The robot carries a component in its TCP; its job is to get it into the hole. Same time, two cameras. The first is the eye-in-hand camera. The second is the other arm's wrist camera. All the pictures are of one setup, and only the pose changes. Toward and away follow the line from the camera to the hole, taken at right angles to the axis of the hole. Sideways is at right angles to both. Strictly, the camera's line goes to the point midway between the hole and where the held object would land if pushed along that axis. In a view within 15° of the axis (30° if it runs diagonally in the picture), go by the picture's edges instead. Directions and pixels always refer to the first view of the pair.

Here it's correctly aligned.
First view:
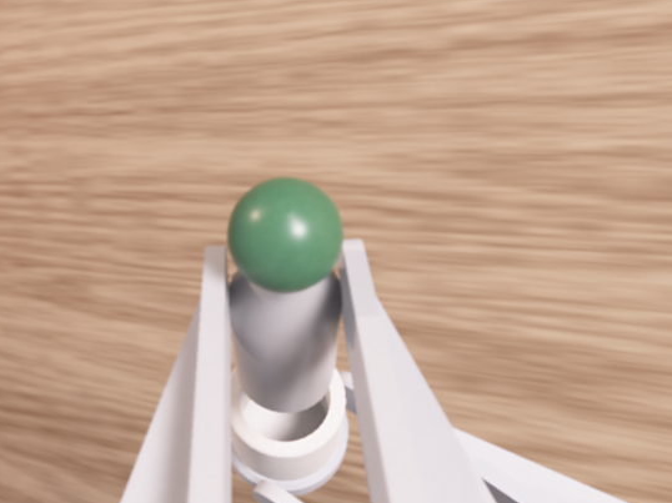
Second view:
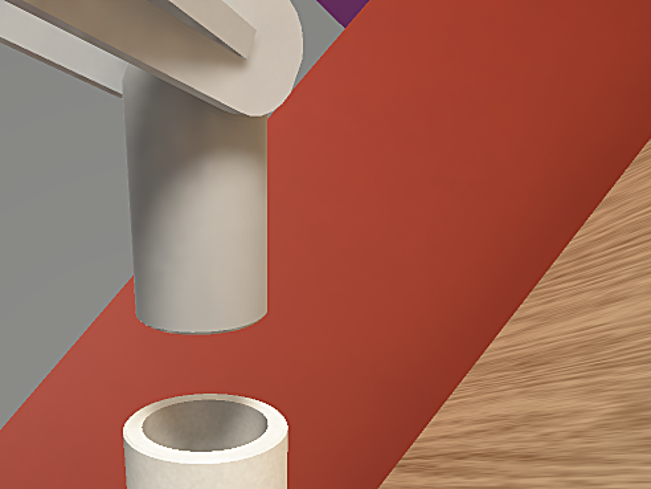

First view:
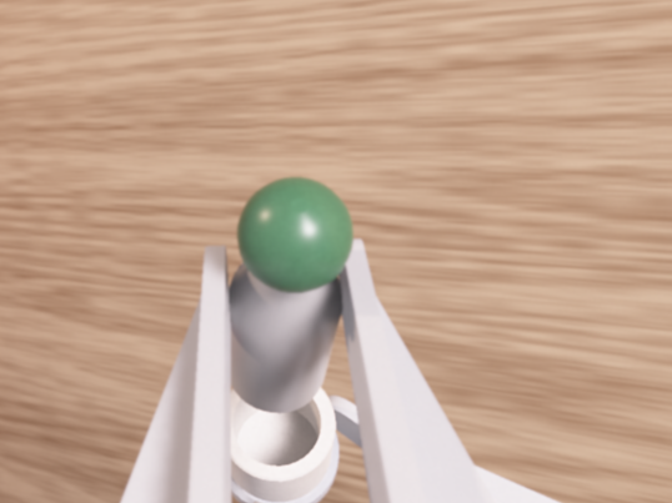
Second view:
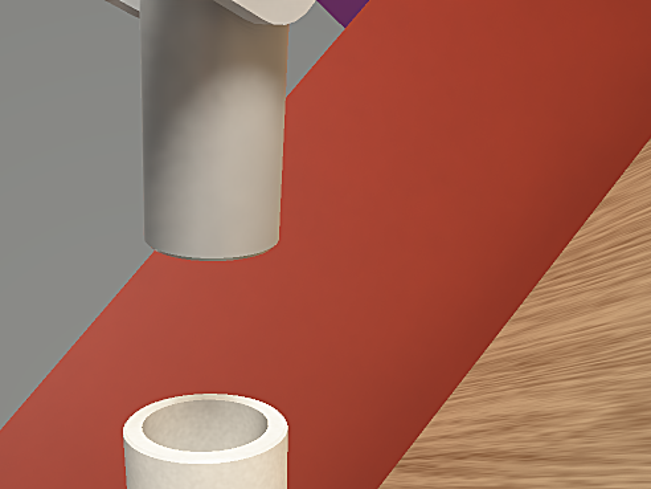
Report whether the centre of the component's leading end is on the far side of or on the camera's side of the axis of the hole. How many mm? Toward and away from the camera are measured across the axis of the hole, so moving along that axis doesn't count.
Far side, 1.9 mm
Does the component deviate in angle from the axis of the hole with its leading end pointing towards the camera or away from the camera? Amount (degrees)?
0°

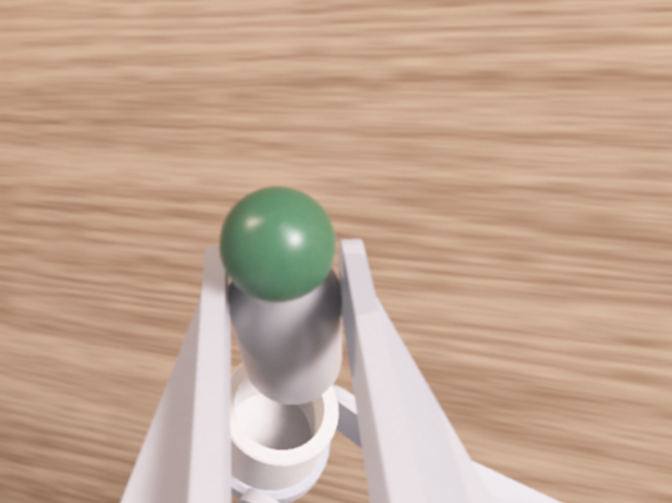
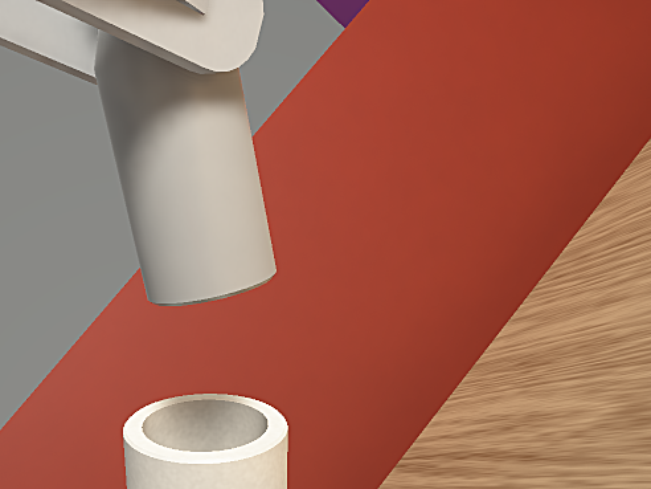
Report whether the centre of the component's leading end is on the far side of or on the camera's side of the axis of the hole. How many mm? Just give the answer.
Far side, 1.8 mm
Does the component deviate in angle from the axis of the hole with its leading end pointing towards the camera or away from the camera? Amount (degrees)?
Away, 8°

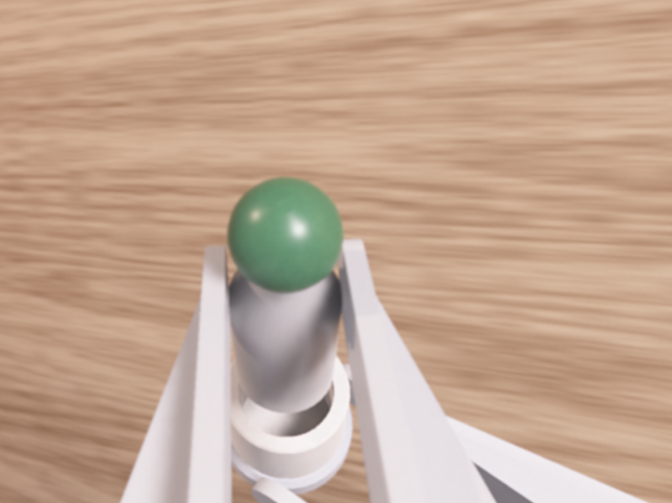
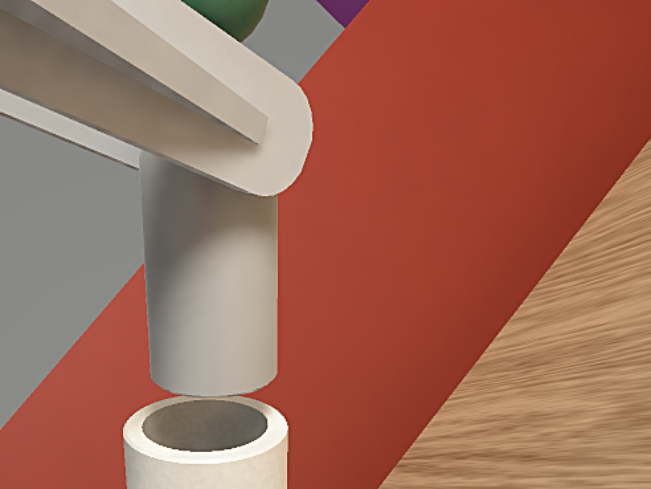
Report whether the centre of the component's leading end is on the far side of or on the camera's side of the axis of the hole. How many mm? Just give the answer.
Far side, 1.8 mm
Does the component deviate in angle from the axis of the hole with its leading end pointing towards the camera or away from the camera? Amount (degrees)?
0°
